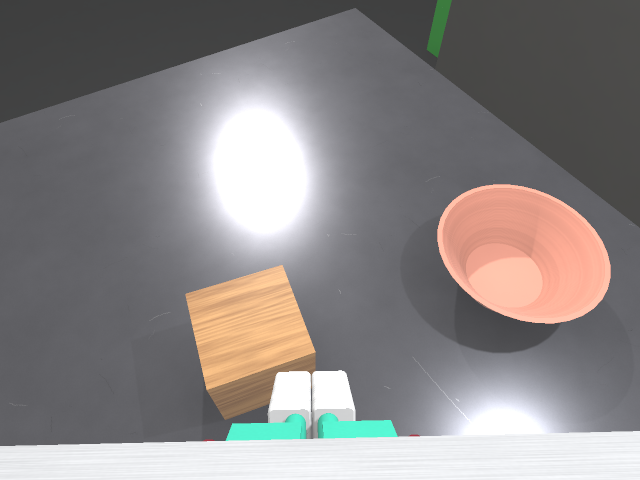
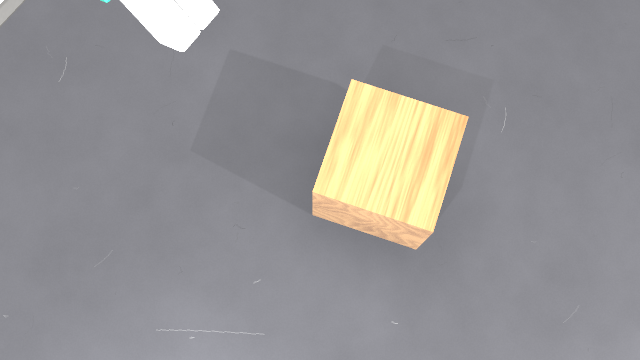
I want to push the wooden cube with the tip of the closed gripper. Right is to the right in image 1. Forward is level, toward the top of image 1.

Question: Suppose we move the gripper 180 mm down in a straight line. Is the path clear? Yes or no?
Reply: No
